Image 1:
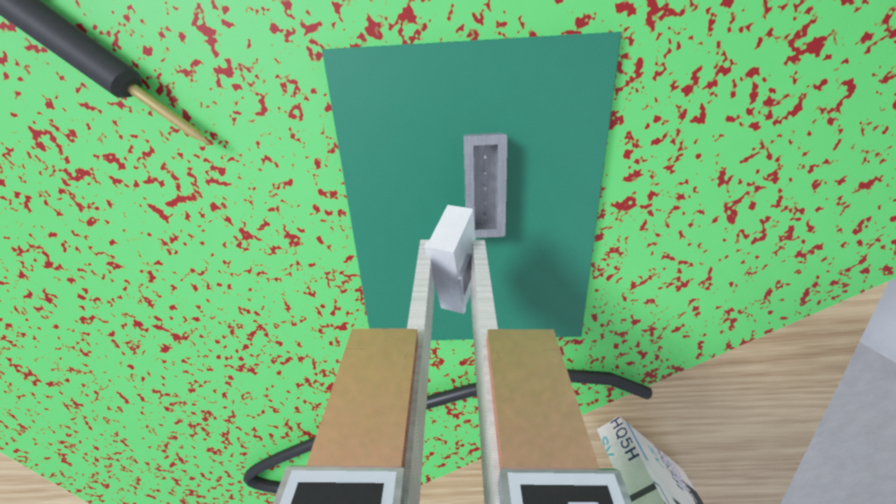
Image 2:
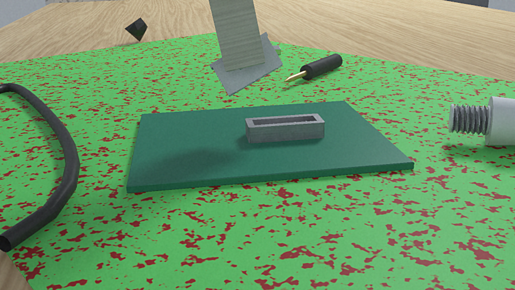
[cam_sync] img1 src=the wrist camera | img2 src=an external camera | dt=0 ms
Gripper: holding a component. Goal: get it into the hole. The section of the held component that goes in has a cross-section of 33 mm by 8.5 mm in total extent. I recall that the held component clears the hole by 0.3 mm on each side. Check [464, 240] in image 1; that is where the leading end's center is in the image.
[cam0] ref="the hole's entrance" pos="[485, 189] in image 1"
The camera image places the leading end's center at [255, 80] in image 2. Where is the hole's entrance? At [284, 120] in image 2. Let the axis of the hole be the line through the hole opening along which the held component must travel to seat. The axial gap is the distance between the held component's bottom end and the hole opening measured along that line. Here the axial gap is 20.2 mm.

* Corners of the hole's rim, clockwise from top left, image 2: [252, 119], [312, 115], [317, 120], [254, 125]
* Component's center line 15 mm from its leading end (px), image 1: [450, 273]
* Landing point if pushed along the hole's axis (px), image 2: [256, 116]
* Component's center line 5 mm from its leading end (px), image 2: [251, 72]

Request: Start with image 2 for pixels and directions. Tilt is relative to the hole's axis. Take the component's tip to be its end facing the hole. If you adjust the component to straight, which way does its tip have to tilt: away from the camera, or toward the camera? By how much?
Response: Away from the camera, 18.0 degrees

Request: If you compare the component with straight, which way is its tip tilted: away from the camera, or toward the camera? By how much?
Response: Toward the camera, 18.0 degrees
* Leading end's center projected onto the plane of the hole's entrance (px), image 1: [463, 222]

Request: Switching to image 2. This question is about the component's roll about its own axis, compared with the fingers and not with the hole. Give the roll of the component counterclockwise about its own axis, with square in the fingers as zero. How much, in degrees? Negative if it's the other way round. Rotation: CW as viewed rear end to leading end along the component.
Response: 7.1
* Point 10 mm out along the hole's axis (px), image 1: [487, 195]

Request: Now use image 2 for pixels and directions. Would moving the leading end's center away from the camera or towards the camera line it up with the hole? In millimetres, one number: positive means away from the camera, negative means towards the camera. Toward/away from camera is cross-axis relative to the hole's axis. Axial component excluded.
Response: -7
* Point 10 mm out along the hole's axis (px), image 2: [284, 102]
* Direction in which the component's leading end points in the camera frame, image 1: [0.34, -0.74, 0.57]

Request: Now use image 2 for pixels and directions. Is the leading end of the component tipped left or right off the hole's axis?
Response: Right

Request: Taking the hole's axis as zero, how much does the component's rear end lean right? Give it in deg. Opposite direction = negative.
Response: -29.2

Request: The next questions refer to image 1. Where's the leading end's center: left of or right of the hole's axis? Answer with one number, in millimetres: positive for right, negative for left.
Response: -11

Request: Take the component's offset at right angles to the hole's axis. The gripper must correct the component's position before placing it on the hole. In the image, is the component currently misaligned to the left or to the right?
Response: To the left
